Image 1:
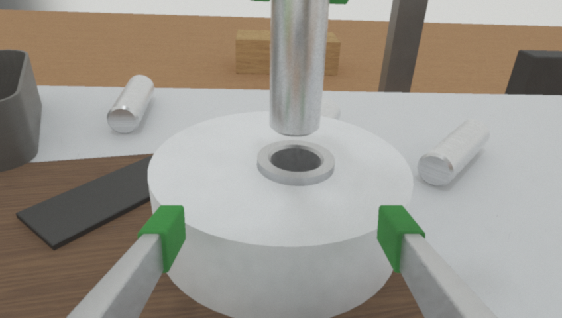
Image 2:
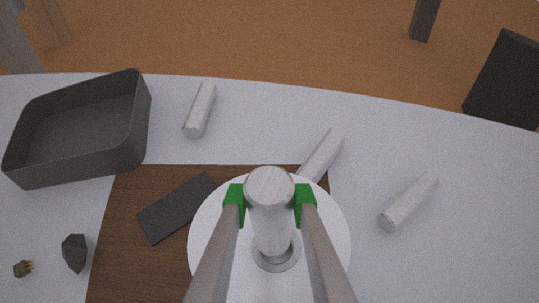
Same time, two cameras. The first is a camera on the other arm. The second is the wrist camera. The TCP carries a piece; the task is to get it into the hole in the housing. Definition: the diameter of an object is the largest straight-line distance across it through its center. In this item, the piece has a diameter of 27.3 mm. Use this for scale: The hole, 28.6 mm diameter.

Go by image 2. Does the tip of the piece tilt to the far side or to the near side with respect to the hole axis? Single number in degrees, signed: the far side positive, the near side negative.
-1.2
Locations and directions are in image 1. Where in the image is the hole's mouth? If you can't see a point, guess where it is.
(296, 157)
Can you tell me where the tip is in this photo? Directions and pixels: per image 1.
(294, 127)
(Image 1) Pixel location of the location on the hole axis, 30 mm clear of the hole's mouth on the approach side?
(299, 107)
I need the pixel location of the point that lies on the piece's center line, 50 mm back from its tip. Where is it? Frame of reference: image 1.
(298, 32)
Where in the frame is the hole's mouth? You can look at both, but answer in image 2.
(275, 247)
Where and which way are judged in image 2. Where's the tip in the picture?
(273, 241)
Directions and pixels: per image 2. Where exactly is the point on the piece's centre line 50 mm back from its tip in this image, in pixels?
(271, 216)
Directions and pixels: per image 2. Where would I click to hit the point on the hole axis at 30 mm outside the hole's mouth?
(275, 236)
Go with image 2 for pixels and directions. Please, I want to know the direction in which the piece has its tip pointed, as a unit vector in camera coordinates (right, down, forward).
[0.04, 0.60, 0.80]
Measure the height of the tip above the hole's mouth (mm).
18.6 mm
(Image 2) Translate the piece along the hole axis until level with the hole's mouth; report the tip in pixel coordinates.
(273, 247)
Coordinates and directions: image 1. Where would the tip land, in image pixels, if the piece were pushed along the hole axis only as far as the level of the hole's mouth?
(292, 157)
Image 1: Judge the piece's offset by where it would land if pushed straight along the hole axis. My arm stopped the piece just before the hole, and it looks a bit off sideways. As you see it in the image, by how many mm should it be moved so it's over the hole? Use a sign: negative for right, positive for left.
-1.9 mm
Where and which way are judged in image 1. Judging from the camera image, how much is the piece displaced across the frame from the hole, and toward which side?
1.9 mm toward the left
